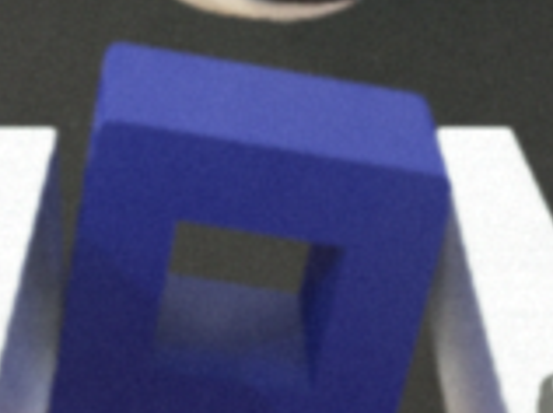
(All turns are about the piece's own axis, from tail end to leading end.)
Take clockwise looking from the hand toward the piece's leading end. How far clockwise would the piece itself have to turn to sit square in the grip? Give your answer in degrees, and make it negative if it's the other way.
-11
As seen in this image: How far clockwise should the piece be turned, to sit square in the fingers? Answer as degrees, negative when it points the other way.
-11
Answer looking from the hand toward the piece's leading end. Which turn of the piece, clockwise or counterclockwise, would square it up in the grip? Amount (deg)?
11 degrees counterclockwise
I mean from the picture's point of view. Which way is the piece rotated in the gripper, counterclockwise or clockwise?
Clockwise
